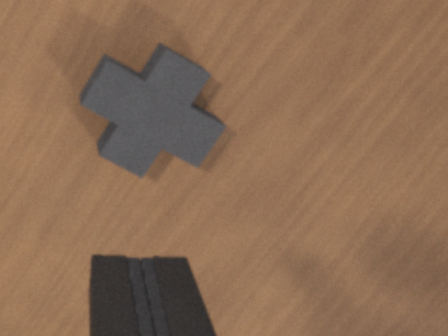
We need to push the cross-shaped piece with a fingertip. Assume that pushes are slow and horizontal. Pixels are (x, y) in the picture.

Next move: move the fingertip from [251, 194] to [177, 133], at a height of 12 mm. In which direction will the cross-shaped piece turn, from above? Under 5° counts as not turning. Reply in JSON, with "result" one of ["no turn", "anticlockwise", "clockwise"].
{"result": "no turn"}
